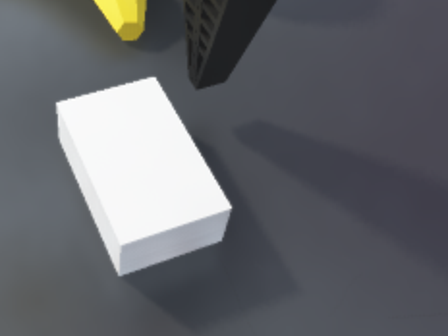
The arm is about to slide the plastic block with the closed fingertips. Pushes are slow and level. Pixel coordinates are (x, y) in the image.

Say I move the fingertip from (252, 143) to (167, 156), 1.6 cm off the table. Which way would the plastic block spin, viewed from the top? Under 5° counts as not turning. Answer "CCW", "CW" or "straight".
straight
